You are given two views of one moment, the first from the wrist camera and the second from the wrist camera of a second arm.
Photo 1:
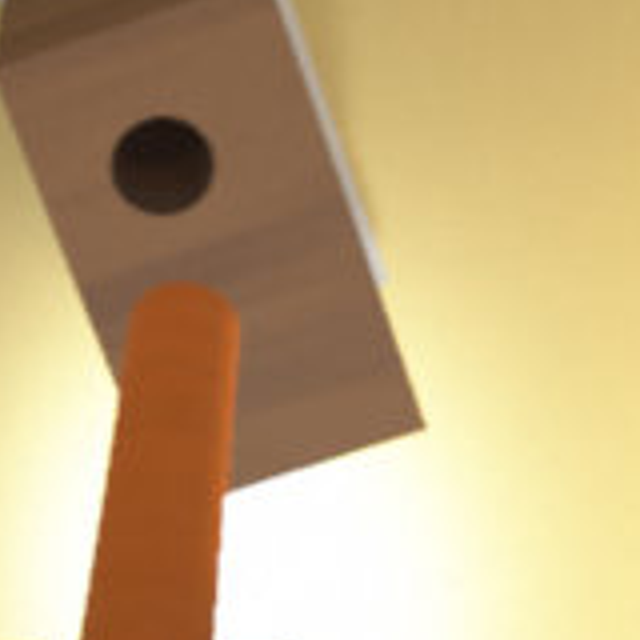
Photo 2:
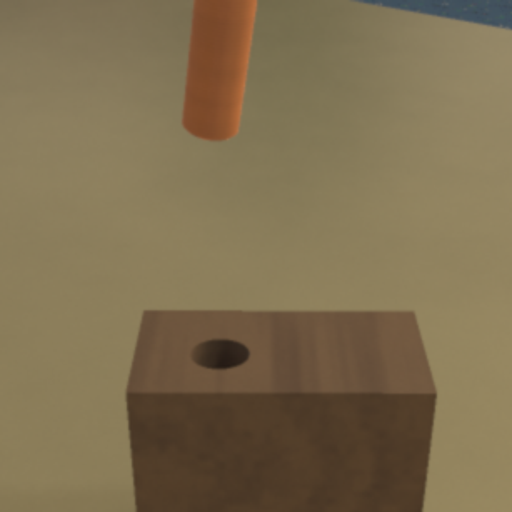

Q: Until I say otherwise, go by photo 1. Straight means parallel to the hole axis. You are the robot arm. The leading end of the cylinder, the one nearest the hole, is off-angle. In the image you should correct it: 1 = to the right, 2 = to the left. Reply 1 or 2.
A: 2
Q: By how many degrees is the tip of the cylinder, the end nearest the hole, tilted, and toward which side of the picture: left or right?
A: 8° to the right
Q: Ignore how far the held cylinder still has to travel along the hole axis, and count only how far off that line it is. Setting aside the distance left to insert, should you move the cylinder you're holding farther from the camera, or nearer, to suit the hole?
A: Farther
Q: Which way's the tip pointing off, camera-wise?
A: Toward the camera.
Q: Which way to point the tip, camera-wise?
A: Away from the camera.
